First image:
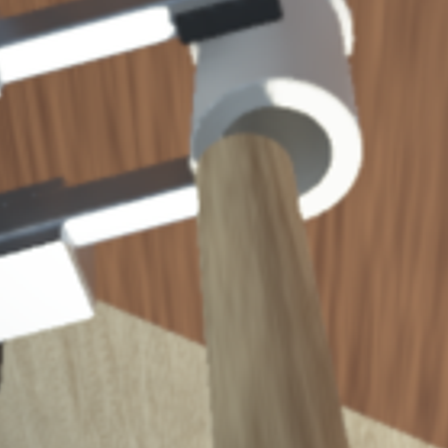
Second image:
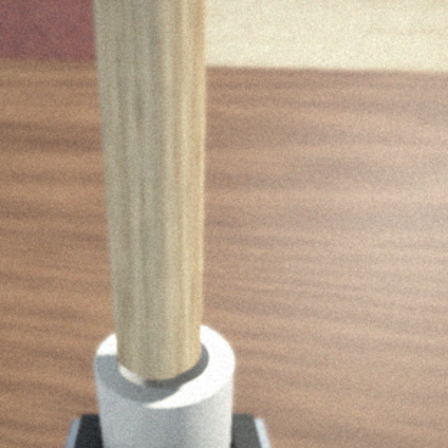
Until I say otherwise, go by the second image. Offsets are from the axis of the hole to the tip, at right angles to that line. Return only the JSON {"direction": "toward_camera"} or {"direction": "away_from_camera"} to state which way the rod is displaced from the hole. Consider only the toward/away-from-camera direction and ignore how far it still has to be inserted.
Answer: {"direction": "toward_camera"}

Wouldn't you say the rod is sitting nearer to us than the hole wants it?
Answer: Yes

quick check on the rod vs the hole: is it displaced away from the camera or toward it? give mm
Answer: toward the camera, 4.7 mm

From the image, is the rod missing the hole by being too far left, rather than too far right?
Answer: Yes

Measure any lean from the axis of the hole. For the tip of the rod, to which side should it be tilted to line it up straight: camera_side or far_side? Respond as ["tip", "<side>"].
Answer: ["tip", "far_side"]

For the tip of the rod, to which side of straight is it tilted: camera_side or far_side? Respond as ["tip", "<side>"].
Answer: ["tip", "camera_side"]

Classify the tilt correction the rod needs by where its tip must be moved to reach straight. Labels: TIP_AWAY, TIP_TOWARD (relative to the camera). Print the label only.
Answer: TIP_AWAY
